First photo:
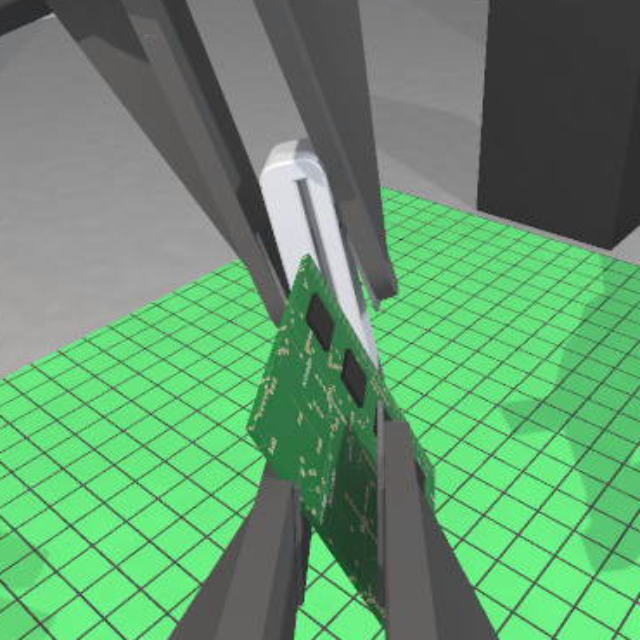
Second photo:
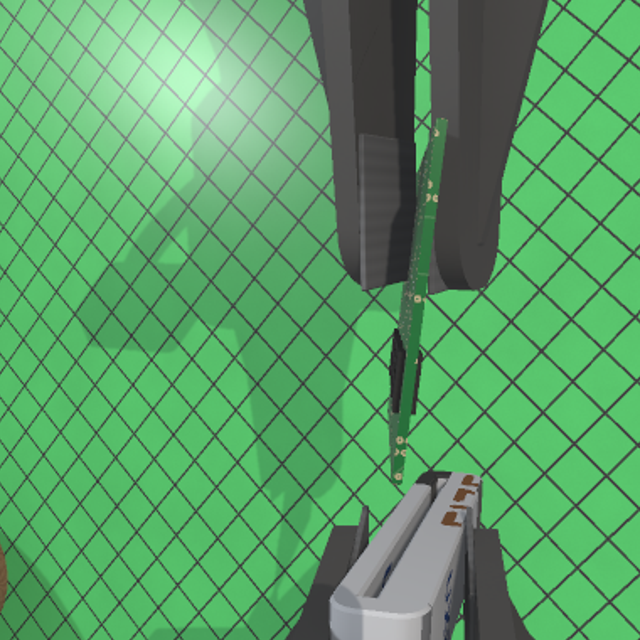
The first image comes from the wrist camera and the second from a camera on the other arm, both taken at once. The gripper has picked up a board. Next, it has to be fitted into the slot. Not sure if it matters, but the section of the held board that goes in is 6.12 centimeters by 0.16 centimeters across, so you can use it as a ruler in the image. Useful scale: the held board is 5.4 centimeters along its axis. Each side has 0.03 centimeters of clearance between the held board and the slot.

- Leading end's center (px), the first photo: (373, 369)
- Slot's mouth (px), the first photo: (334, 307)
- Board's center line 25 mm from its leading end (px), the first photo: (363, 446)
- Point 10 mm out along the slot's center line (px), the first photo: (332, 329)
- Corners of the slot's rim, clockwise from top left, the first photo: (296, 184), (306, 182), (367, 414), (359, 416)
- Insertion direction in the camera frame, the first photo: [0.03, -0.41, 0.91]
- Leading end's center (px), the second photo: (393, 439)
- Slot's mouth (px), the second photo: (414, 522)
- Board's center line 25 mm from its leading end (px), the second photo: (409, 309)
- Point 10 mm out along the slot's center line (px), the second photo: (416, 466)
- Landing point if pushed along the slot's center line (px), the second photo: (390, 501)
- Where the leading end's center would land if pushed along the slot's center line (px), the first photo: (373, 340)
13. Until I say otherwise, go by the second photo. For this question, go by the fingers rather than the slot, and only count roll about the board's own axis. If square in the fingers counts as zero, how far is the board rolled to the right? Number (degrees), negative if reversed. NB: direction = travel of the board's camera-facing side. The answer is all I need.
26
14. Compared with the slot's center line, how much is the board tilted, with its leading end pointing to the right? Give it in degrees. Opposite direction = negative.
-5
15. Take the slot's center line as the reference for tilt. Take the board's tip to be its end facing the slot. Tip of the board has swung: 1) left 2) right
1
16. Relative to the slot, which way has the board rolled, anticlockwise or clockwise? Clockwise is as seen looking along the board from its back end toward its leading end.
Anticlockwise
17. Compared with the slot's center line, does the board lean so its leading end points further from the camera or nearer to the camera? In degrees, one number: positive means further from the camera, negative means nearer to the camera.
-1
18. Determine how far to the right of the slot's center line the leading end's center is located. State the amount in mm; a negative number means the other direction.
-4.5
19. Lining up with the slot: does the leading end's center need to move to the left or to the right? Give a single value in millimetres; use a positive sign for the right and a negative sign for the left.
4.5
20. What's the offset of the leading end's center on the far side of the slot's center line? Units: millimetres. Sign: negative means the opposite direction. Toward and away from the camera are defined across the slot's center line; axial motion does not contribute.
11.4
